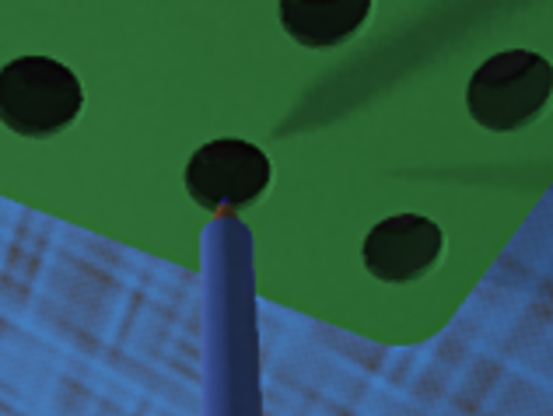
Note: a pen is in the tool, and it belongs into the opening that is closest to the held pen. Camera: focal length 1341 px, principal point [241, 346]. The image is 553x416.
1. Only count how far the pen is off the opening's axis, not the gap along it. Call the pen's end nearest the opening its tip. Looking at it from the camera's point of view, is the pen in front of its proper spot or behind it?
front
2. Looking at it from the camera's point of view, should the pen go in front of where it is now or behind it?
behind
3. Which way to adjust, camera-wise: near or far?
Far.
